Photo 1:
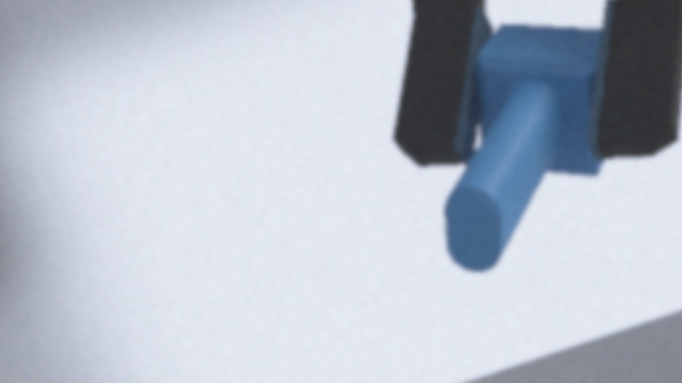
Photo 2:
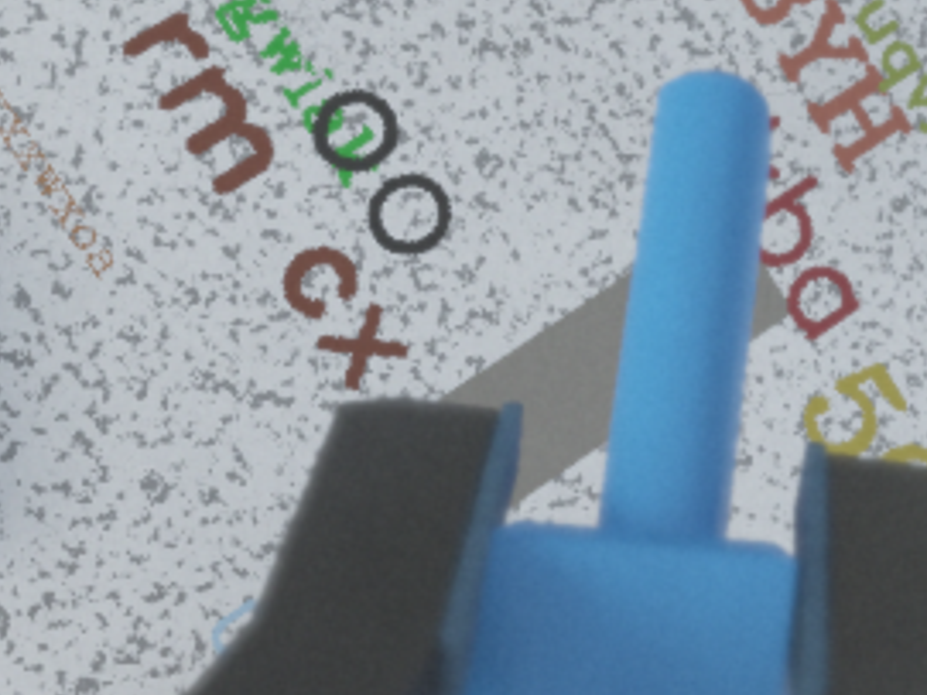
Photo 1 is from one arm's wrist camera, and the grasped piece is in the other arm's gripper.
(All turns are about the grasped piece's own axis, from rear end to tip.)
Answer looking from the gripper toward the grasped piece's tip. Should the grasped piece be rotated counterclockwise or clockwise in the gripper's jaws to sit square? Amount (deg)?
clockwise, 7.9 degrees
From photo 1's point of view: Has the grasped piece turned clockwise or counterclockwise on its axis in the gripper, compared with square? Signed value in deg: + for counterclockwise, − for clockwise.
-7.9
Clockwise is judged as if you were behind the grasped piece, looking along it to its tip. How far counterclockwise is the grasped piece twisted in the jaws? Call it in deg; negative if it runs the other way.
7.9
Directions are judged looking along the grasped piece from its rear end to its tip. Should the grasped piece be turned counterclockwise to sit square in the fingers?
no
